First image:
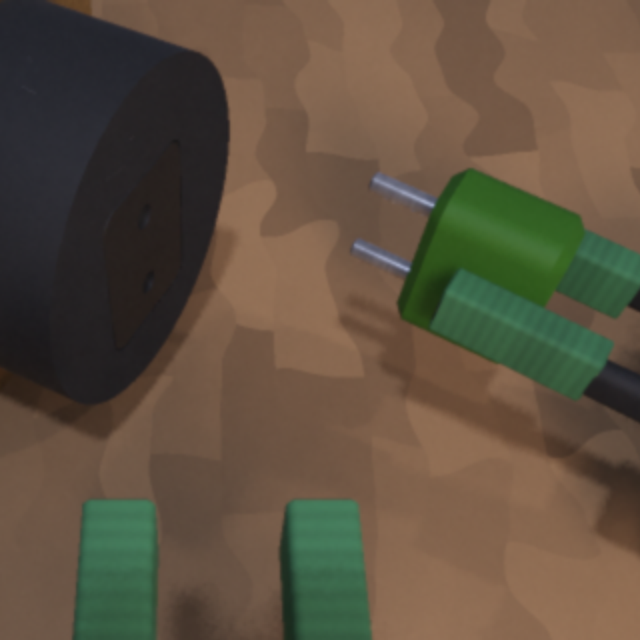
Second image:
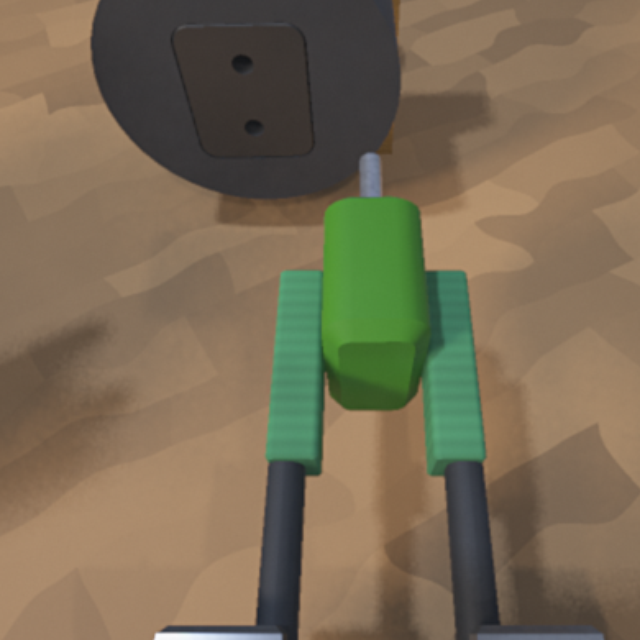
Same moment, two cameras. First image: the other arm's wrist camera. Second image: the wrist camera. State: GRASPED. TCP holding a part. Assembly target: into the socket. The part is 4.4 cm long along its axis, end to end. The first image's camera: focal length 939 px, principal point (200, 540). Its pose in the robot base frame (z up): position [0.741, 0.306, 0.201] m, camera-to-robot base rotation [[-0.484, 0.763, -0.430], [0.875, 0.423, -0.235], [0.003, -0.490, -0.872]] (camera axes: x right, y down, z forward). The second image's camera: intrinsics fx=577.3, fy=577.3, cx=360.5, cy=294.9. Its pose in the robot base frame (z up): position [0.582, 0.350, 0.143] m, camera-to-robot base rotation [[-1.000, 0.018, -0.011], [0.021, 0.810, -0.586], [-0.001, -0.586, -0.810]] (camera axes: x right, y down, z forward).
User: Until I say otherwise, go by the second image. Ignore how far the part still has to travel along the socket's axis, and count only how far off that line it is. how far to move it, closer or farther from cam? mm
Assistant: farther, 6.3 mm
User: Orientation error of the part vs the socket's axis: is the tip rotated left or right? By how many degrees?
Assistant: 0°
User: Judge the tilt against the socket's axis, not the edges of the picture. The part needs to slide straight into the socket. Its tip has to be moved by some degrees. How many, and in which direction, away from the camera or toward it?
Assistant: 5 degrees, away from the camera.
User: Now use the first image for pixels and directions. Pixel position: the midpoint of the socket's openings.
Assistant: (146, 250)
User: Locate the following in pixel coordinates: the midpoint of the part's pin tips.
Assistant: (362, 215)
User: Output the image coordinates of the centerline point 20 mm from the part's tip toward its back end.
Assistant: (444, 252)
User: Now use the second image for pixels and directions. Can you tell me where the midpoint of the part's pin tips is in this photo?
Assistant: (369, 190)
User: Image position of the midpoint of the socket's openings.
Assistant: (248, 97)
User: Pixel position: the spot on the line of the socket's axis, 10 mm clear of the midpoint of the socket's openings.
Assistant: (245, 122)
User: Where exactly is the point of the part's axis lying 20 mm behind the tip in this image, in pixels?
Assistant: (371, 266)
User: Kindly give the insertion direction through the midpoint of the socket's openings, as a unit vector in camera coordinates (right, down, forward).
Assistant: [-0.03, -0.81, 0.59]
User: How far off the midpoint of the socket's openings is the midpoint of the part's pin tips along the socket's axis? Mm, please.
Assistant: 38.2 mm
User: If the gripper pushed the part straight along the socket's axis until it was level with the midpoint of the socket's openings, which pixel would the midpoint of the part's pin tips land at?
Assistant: (364, 86)
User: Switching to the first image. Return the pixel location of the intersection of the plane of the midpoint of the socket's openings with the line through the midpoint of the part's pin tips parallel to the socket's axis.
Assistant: (210, 159)
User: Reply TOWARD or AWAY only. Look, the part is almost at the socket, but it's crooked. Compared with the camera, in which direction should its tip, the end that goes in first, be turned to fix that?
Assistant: AWAY
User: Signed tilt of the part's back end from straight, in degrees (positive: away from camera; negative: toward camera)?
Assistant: +3°
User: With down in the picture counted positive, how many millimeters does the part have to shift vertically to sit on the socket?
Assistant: 23.2 mm
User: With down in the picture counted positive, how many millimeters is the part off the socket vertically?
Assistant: -23.2 mm
